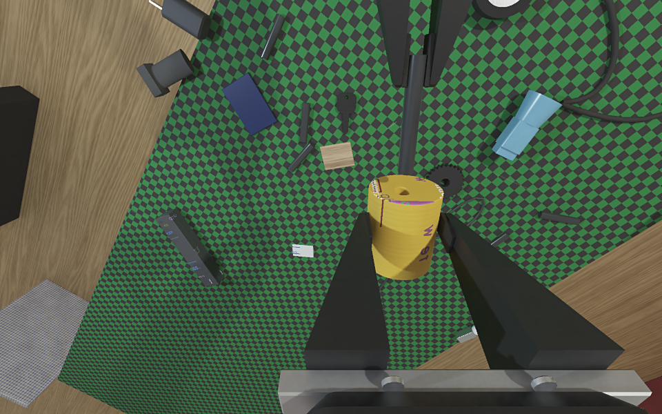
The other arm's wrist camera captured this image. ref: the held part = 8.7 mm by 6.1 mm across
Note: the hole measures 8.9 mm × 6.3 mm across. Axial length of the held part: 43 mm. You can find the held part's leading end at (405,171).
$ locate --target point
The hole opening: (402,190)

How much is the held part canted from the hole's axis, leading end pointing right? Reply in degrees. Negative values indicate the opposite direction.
0.7
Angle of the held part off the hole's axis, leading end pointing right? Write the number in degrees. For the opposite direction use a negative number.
0.7
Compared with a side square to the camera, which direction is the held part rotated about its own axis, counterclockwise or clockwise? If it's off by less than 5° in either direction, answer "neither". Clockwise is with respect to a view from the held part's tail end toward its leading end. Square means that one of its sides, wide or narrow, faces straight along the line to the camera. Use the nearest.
Counterclockwise
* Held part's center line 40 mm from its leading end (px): (416,64)
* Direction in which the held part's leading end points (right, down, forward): [0.01, 0.88, 0.47]
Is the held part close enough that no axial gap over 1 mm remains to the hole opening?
No
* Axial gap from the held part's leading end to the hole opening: 8.2 mm
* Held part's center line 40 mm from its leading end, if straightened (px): (417,64)
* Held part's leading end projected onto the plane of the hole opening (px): (403,189)
